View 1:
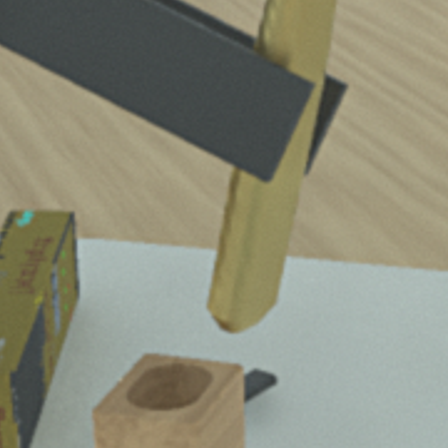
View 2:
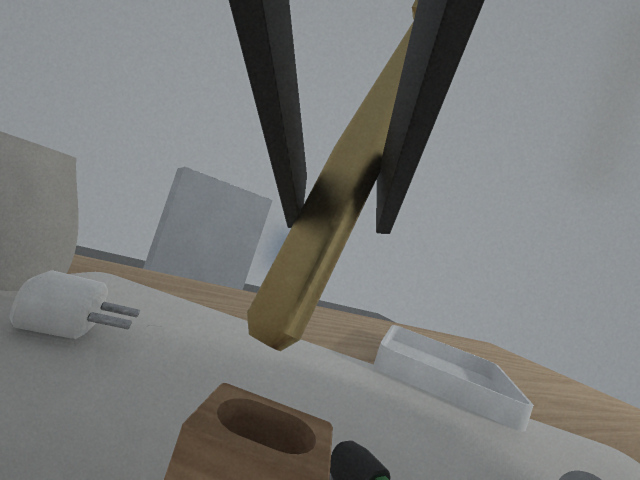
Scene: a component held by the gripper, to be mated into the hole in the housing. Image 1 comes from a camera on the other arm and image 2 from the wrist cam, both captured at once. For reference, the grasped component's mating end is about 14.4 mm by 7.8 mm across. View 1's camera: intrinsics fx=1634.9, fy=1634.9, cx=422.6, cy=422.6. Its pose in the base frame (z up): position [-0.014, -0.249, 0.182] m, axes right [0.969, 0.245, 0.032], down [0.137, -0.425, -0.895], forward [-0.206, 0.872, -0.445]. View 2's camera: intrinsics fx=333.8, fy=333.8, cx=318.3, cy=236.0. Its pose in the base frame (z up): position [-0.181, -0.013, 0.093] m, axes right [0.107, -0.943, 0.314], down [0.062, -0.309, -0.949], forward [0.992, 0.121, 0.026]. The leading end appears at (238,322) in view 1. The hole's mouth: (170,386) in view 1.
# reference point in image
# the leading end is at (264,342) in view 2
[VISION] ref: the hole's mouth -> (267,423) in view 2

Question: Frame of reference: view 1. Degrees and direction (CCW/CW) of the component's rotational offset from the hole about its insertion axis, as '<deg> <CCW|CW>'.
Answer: 23 CW
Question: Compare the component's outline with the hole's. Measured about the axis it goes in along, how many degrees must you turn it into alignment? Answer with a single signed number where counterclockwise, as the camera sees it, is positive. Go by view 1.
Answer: +23 degrees
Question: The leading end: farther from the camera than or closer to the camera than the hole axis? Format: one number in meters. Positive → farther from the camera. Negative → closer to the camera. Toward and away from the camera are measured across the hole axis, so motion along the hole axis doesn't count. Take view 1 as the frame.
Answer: 0.0029
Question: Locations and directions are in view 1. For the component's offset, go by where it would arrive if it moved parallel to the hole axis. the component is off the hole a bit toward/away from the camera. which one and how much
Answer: away, 2.9 mm
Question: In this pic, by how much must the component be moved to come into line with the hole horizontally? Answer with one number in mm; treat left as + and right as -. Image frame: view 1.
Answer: +12.2 mm
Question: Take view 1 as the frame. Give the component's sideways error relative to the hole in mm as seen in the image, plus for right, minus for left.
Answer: +12.2 mm
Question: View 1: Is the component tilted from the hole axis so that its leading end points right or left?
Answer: left
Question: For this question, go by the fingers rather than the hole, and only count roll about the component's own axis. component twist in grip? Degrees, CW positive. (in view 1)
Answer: +20°
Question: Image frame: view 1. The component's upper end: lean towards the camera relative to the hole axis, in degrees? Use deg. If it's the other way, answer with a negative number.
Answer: 11
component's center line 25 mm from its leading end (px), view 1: (262,198)
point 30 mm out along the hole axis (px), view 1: (163,224)
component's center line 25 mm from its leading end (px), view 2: (313,244)
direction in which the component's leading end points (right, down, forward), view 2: [-0.43, 0.87, -0.24]
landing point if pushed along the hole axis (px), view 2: (249,388)
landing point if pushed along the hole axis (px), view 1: (239,377)
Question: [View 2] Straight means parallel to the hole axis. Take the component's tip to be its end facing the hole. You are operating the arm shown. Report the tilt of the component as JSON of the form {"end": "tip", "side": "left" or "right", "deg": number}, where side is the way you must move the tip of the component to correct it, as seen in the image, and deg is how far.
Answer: {"end": "tip", "side": "right", "deg": 8}
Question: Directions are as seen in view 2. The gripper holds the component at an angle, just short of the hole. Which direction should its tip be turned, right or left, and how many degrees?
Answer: Right, 8 degrees
